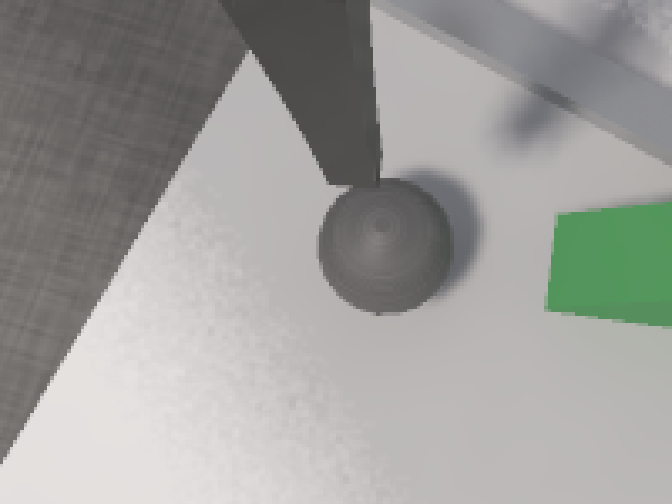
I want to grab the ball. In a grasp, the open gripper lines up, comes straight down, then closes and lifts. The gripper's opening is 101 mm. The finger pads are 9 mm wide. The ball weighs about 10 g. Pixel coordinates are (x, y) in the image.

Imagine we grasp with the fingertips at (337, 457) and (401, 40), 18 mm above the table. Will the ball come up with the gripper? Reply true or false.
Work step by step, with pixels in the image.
Way in: clear.
The fingers overlap it by 14 mm from their tips.
Width at the pads: 31 mm
Once gripped, the pads press on it about 15° from head-on.
Weight: about 10 g
Center of mass: (386, 246), 4 mm horizontally from the middle of where it's gripped
The pads can hold that.
Answer: true
